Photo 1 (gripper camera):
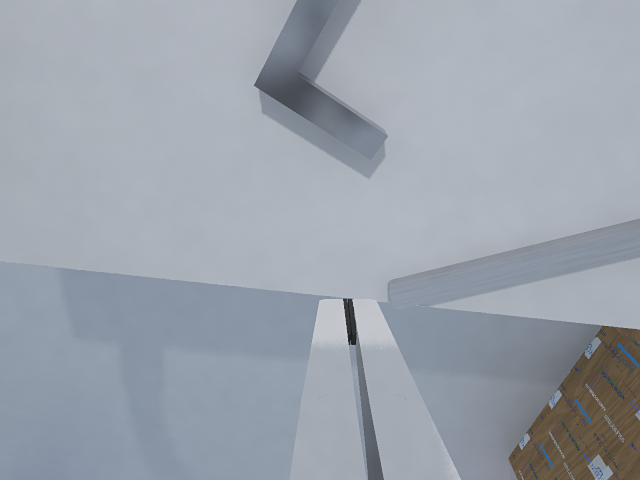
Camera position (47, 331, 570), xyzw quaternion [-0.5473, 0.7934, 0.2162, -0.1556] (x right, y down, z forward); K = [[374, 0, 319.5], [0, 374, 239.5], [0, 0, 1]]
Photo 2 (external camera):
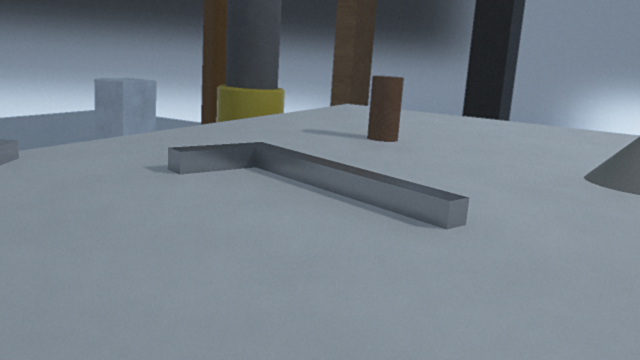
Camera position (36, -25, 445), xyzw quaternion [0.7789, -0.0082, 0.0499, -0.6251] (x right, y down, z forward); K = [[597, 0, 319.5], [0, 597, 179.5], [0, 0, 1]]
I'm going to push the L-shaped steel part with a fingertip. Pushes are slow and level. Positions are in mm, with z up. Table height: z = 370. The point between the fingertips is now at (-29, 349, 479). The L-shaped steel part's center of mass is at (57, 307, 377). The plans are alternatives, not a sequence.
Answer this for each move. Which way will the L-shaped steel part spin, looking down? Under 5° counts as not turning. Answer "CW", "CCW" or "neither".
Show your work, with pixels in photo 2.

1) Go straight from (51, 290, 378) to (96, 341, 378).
Center of mass: (304, 172)
Path: (294, 175) to (363, 162)
Looking along the push, its line passes 6 mm right of the center of mass.
Pushing on the right turns it counterclockwise.
Answer: CCW

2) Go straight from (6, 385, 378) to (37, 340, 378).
Center of mass: (304, 172)
Path: (225, 143) to (269, 158)
Looking along the push, its line passes 2 mm left of the center of mass.
That leaves almost no lever to turn it.
Answer: neither

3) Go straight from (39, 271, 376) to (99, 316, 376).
Center of mass: (304, 172)
Path: (272, 186) to (373, 174)
Looking along the push, its line passes 18 mm right of the center of mass.
Pushing on the right turns it counterclockwise.
Answer: CCW

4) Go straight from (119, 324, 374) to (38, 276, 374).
Center of mass: (304, 172)
Path: (405, 176) to (270, 187)
Looking along the push, its line passes 17 mm left of the center of mass.
Pushing on the left turns it clockwise.
Answer: CW

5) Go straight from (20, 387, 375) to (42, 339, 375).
Center of mass: (304, 172)
Path: (244, 148) to (277, 162)
The line of the push goes through the center of mass.
That leaves almost no lever to turn it.
Answer: neither

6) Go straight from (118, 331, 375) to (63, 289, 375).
Center of mass: (304, 172)
Path: (401, 171) to (317, 182)
Looking along the push, its line passes 18 mm left of the center of mass.
Pushing on the left turns it clockwise.
Answer: CW
